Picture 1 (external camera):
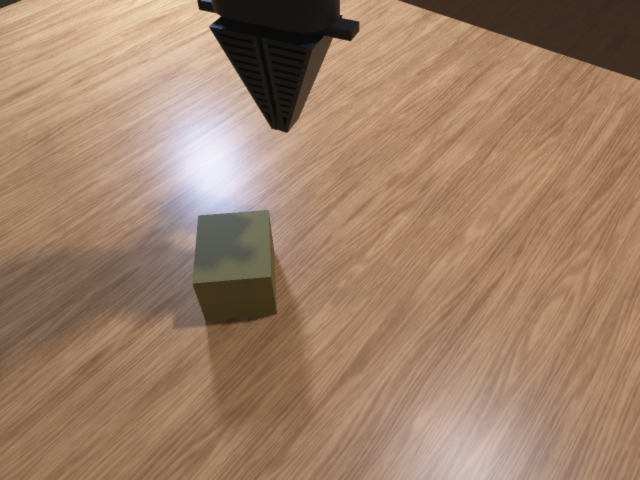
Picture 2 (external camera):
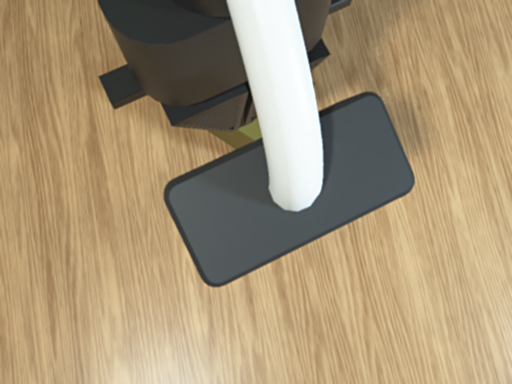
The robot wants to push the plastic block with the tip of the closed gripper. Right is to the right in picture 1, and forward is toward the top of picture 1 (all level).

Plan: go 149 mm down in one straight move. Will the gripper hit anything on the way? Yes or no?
Yes
